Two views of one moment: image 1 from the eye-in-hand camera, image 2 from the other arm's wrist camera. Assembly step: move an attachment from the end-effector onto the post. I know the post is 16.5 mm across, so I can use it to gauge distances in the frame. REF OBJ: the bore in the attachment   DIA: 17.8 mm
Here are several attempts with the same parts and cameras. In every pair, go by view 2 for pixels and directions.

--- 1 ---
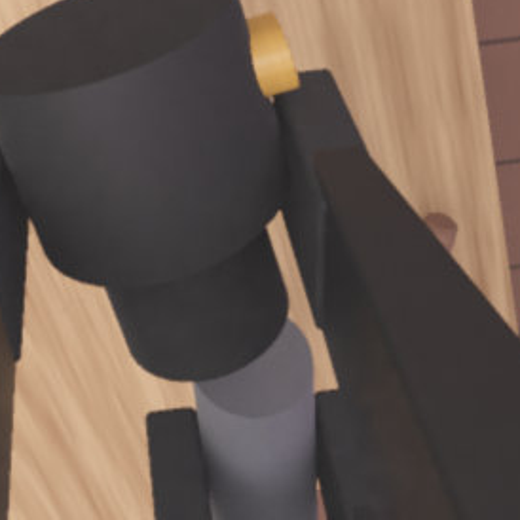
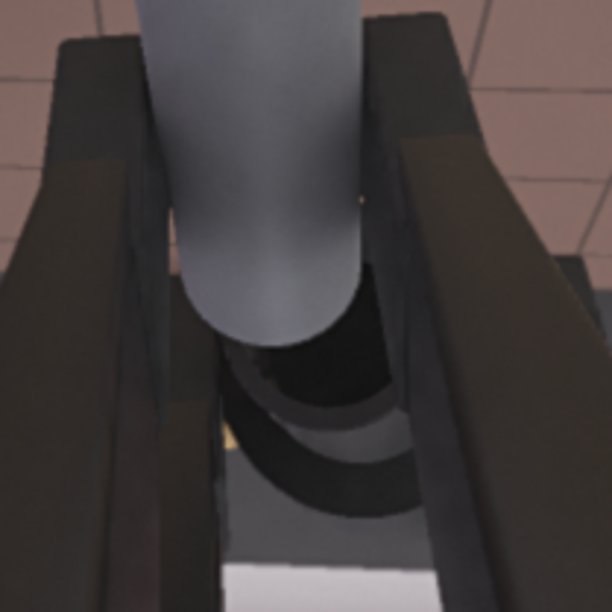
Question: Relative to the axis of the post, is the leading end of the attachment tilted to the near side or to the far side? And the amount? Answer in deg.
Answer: Near side, 14 deg
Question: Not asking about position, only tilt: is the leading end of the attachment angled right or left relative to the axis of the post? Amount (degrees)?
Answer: Left, 10 deg
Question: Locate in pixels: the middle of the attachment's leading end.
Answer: [327, 308]
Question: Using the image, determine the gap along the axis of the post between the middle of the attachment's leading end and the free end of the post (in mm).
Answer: 9.7 mm

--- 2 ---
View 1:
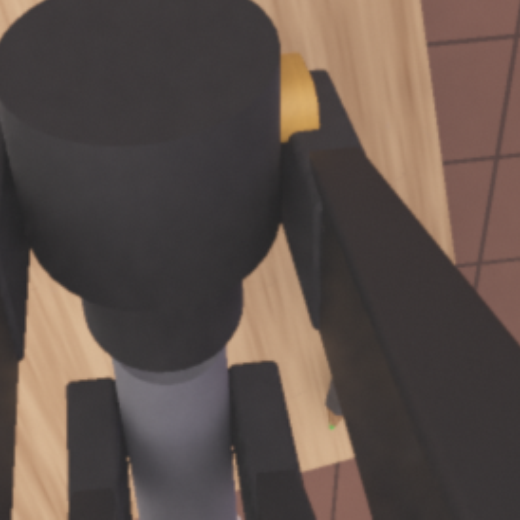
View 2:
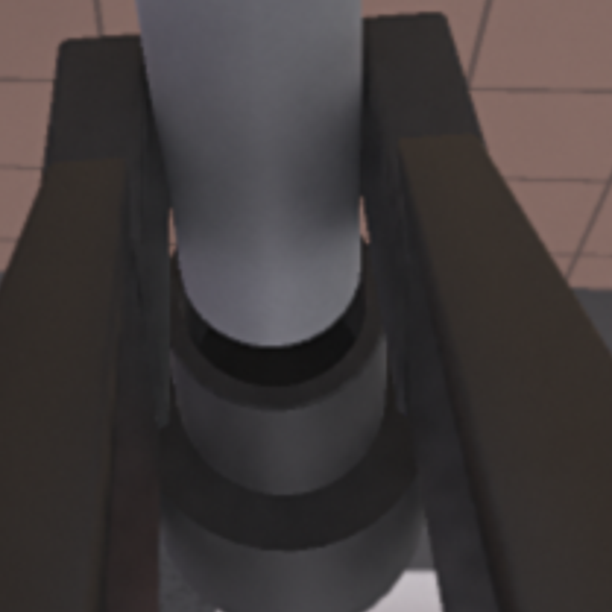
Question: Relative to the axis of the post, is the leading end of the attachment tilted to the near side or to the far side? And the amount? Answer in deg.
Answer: 0 deg
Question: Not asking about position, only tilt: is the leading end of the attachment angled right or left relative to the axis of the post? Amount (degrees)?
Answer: 0 deg
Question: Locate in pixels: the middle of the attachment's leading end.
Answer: [272, 294]
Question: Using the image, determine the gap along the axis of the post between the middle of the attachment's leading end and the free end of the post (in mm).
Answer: 6.4 mm

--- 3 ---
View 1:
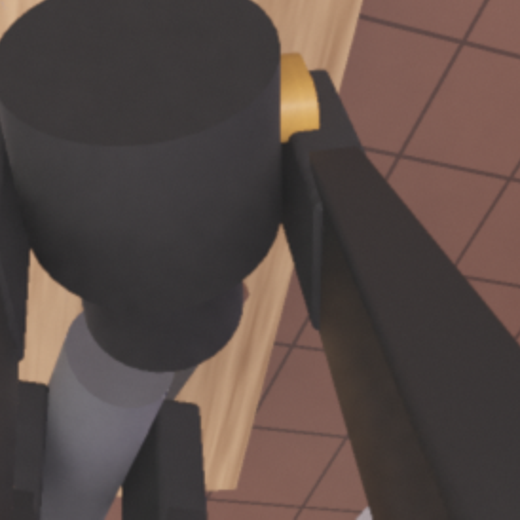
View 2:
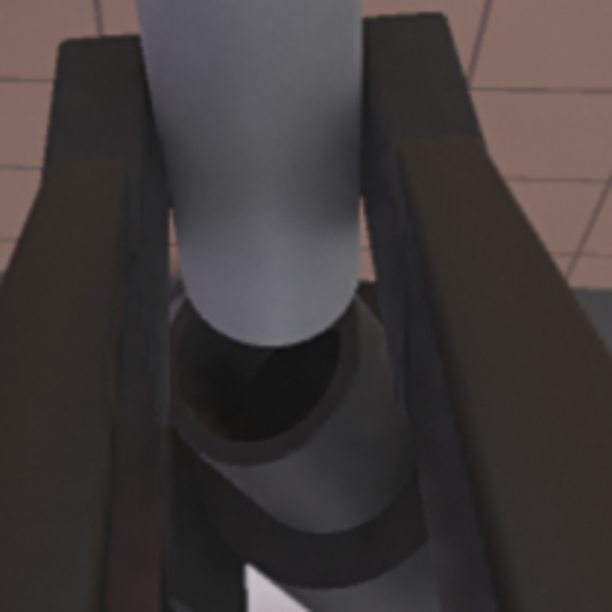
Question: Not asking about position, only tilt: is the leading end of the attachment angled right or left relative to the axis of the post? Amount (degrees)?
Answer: Left, 22 deg
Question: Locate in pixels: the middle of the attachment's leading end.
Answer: [256, 348]
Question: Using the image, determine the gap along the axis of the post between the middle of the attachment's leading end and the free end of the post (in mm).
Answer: 14.1 mm

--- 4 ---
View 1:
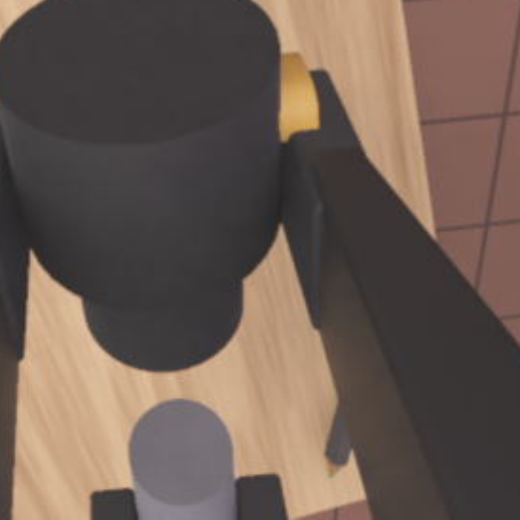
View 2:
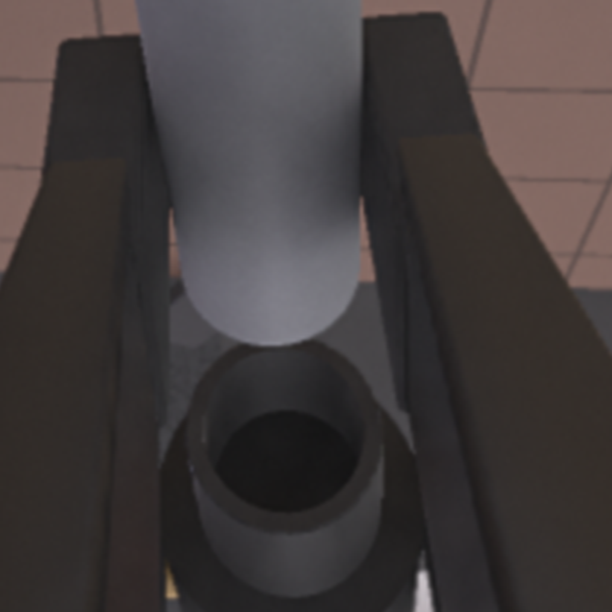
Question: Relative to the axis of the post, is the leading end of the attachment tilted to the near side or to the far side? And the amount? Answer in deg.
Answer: 0 deg
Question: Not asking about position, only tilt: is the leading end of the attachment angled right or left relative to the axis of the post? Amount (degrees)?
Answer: 0 deg
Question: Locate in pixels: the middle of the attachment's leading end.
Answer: [283, 427]
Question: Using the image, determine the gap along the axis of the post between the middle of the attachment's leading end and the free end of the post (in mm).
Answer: 35.2 mm

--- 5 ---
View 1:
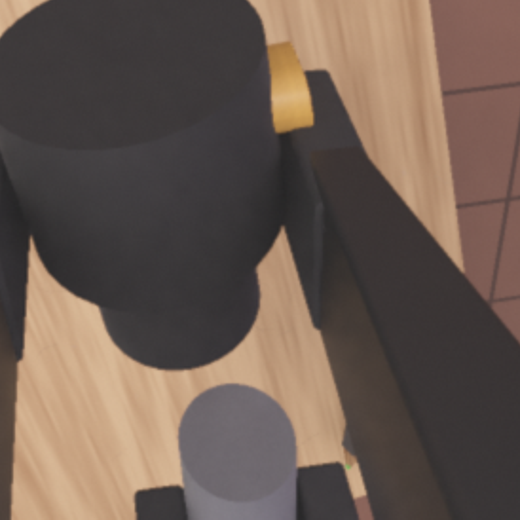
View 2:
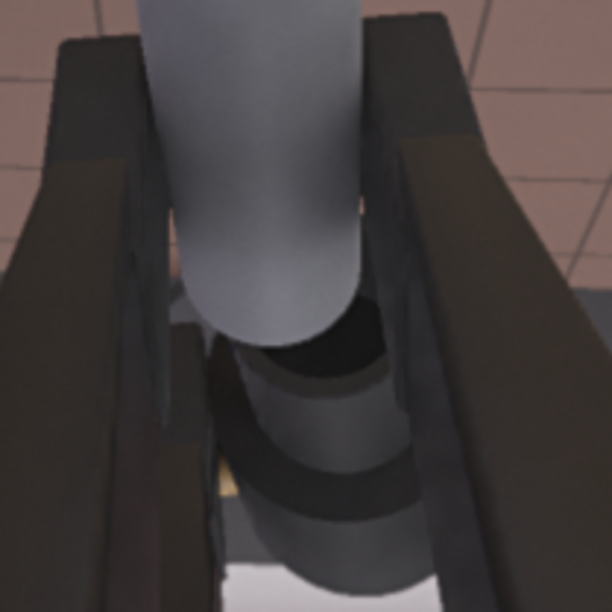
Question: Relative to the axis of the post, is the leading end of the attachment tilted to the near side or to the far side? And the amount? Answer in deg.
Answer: Near side, 1 deg
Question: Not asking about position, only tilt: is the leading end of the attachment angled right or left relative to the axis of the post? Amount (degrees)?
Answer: Left, 5 deg
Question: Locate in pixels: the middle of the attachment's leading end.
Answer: [323, 296]
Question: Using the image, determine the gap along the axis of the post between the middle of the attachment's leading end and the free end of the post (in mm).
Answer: 21.4 mm
